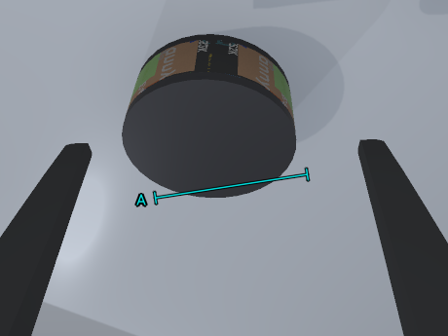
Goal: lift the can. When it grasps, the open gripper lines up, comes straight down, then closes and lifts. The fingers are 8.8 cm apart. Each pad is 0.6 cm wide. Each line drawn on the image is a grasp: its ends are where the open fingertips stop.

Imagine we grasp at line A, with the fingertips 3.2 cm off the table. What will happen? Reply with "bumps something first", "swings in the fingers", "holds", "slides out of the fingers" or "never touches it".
slides out of the fingers
